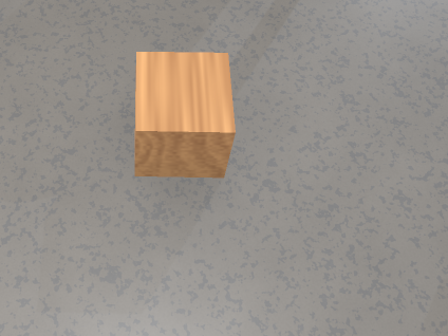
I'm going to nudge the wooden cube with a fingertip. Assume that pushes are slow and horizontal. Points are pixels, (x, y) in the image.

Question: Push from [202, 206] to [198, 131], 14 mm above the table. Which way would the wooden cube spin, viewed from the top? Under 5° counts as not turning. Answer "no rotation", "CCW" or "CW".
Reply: CCW

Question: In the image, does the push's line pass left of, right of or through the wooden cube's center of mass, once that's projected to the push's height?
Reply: Right of it

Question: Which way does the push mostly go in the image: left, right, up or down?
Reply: up
